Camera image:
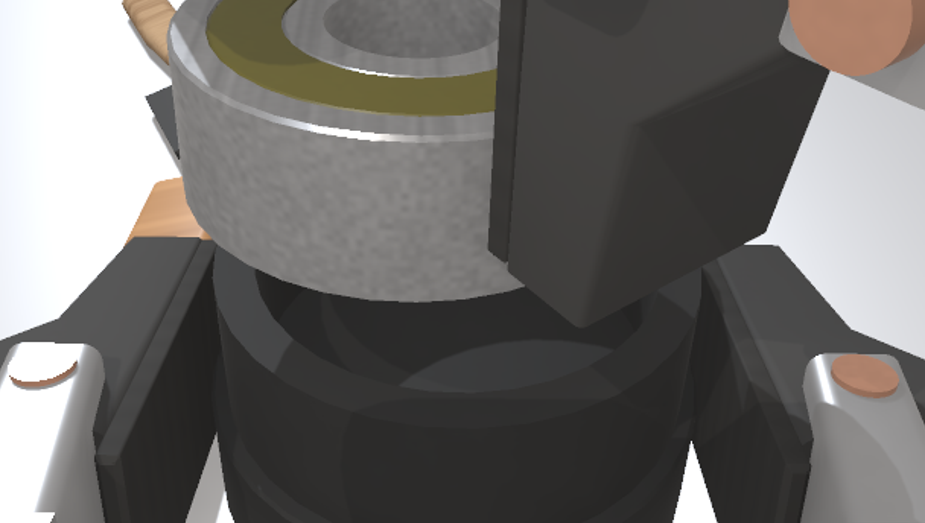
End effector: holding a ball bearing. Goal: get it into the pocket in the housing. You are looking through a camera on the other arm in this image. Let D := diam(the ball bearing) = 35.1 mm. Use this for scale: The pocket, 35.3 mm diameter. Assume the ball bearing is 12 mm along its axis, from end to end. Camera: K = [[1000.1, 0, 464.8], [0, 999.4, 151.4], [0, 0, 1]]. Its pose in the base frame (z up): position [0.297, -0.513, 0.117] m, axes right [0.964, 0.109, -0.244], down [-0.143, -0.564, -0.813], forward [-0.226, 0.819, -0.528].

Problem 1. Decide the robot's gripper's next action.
Shift the ball bearing 4.0 mm to the right and 3.3 mm away from the viewer. Then slide it straight in.

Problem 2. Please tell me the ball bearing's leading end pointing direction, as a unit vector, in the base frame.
[-0.28, -0.08, -0.96]

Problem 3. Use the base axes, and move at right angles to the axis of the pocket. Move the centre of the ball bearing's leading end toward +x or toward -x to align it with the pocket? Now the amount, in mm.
3.4 mm +x

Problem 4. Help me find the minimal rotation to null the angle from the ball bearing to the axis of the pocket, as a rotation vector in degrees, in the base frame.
[1, -1, 0]

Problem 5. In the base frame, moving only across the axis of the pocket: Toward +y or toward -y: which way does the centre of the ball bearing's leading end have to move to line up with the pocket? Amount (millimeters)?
3.7 mm +y

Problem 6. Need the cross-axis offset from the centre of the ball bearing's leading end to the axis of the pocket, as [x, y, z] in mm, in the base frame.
[3.4, 3.7, -1.1]

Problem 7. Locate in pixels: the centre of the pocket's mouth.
(458, 246)

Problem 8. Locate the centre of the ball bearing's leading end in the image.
(411, 161)

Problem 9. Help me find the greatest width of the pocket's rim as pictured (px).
405

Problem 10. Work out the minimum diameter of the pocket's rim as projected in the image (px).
247

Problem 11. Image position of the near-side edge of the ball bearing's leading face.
(404, 301)

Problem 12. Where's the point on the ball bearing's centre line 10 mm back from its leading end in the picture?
(414, 46)

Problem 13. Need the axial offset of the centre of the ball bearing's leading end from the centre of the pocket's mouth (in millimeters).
10.8

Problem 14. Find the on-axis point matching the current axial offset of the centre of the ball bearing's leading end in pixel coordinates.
(461, 141)

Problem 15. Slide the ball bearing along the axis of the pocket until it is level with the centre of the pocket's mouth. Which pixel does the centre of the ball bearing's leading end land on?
(411, 269)
